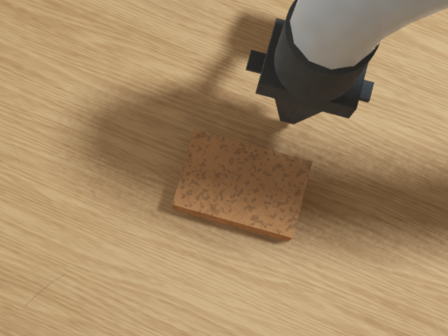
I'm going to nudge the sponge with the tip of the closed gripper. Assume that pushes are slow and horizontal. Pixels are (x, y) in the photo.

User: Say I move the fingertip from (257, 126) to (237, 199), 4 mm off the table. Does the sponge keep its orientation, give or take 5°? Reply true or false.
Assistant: true

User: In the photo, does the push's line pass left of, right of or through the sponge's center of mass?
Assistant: Through it

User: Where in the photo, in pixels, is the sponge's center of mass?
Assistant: (241, 185)
